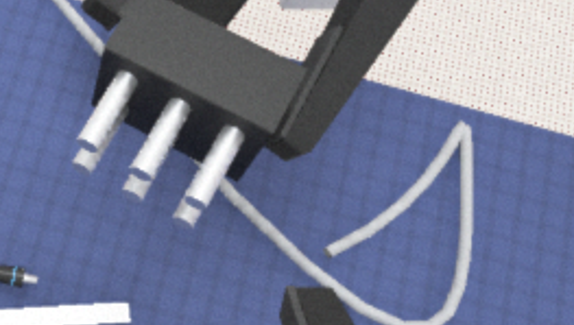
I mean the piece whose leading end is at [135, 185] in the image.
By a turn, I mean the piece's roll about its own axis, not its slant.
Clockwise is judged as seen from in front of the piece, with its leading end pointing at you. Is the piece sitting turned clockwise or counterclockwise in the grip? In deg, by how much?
Counterclockwise, 18°
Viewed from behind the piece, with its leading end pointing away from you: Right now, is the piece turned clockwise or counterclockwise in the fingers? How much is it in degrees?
Clockwise, 18°
